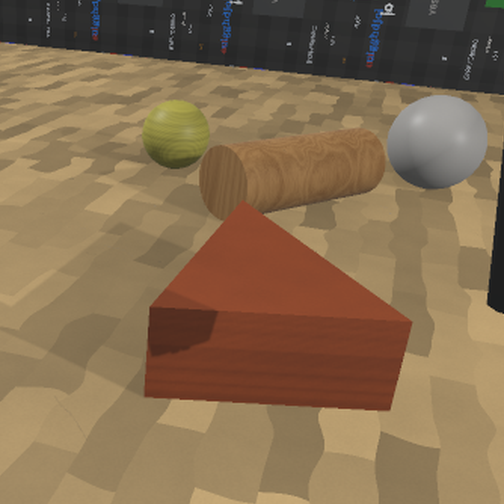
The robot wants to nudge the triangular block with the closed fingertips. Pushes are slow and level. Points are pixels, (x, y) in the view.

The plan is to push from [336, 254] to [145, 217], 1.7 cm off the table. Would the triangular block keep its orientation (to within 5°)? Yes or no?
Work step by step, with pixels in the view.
In the view, it goes mostly left.
The center of mass is at [258, 307].
The push's line passes above the center of mass.
Pushing left, above the center of mass, turns it counterclockwise.
Answer: No
